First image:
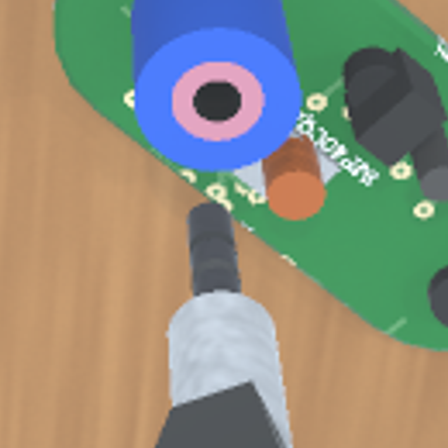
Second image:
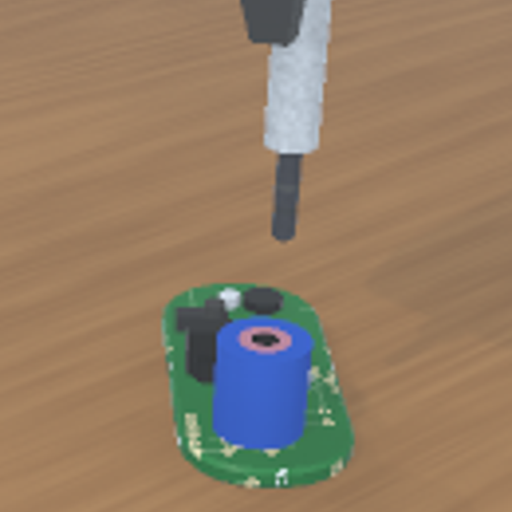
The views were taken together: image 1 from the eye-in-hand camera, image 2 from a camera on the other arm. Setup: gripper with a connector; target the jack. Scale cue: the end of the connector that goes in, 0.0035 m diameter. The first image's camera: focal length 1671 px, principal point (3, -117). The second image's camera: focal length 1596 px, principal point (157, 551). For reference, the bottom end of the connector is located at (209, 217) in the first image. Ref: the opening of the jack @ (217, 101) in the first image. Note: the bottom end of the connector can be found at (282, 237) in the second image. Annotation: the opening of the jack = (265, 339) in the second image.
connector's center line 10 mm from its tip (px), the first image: (217, 298)
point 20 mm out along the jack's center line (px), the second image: (275, 215)
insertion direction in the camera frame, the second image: [-0.03, 0.81, 0.58]
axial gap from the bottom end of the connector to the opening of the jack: 17 mm
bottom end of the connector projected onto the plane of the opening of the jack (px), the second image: (273, 343)
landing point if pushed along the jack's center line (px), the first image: (197, 101)

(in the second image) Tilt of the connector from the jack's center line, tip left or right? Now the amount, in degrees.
0.0°

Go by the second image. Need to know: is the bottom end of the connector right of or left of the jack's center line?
right

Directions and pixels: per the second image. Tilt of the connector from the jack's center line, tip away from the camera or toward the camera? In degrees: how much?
0.0°

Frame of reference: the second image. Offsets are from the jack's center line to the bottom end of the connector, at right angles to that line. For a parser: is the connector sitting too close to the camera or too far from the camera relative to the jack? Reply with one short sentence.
It is too close to the camera.
